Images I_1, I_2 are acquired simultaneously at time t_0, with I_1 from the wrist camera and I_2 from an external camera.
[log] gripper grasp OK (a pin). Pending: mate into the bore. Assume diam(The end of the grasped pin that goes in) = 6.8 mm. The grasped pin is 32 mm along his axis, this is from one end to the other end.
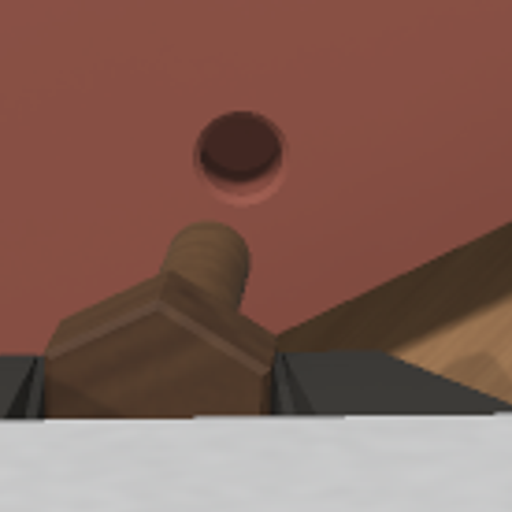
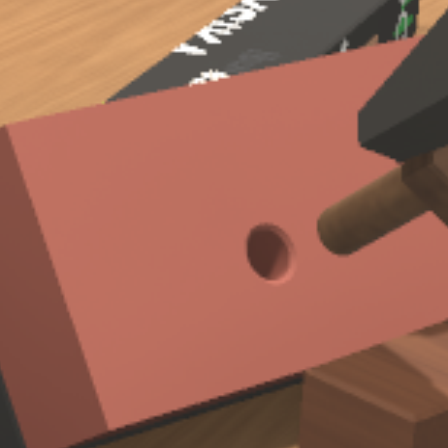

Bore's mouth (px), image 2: (271, 253)
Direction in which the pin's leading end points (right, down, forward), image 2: [-0.48, 0.28, 0.83]
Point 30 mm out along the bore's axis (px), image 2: (410, 192)
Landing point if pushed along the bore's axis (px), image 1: (210, 191)
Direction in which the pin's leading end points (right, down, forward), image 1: [0.11, -0.40, 0.91]
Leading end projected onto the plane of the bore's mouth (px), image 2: (253, 269)
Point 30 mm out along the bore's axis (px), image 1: (246, 271)
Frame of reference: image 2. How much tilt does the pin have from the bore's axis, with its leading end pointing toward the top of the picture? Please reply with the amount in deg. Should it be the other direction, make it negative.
-4
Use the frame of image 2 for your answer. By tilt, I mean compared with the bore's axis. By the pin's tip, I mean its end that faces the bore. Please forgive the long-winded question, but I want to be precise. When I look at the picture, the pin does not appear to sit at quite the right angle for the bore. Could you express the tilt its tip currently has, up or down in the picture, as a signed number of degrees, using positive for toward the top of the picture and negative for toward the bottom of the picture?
-4°
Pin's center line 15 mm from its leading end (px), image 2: (402, 195)
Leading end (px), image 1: (208, 260)
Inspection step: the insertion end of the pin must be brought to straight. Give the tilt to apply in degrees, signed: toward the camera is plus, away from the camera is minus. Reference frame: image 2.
5°
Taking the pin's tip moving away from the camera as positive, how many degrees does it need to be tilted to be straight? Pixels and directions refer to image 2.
-5°
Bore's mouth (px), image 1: (241, 158)
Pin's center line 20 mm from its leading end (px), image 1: (178, 352)
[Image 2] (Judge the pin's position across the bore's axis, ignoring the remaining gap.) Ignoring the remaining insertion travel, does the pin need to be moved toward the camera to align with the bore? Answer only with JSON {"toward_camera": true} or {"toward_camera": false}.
{"toward_camera": false}
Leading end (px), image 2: (339, 231)
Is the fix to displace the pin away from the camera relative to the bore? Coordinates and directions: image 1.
No
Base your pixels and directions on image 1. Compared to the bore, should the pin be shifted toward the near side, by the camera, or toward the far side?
Toward the near side, 3.0 mm.
